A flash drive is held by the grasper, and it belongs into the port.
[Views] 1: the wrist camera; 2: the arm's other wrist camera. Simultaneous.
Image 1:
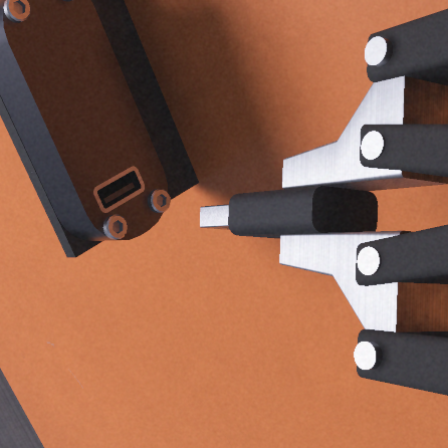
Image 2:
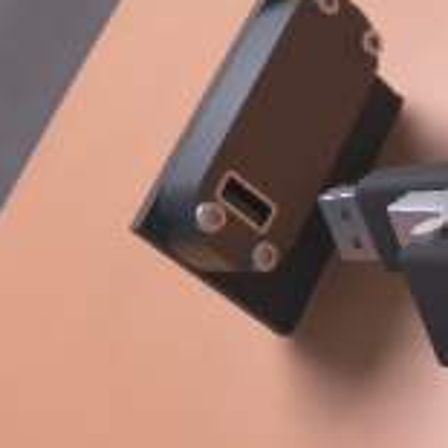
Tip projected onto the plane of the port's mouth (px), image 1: (125, 224)
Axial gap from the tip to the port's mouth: 38 mm
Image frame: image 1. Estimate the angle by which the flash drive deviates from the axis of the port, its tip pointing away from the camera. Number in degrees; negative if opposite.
0
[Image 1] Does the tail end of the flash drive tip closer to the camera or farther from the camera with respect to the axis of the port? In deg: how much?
0 deg
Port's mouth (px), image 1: (119, 189)
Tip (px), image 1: (221, 218)
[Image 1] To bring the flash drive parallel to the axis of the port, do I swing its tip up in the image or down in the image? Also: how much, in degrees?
0 deg
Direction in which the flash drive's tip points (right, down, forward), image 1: [-0.54, -0.01, 0.84]
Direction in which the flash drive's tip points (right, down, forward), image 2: [-0.54, -0.01, 0.84]
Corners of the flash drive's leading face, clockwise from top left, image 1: (199, 206), (243, 210), (242, 231), (198, 227)
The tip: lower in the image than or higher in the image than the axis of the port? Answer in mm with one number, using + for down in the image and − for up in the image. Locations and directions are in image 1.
+9
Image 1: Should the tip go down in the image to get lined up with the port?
No
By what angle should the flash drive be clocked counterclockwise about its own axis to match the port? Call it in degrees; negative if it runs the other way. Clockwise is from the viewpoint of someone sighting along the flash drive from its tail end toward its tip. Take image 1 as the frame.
+30
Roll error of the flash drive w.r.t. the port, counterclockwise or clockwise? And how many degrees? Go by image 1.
30 deg clockwise
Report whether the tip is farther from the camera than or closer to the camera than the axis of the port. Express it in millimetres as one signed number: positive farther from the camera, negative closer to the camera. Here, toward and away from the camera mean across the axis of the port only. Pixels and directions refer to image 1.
+1
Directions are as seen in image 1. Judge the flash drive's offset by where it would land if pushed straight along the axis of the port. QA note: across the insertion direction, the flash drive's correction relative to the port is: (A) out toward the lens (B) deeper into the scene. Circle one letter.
A
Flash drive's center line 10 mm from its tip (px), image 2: (376, 222)
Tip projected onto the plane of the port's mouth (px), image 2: (219, 230)
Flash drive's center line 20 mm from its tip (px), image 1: (286, 215)
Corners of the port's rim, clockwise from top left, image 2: (229, 174), (273, 208), (262, 228), (219, 195)
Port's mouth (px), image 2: (246, 202)
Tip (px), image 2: (338, 224)
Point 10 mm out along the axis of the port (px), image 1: (141, 186)
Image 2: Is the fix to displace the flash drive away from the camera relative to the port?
Yes
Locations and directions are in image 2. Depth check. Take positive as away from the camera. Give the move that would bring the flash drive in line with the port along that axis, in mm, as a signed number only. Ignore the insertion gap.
+7
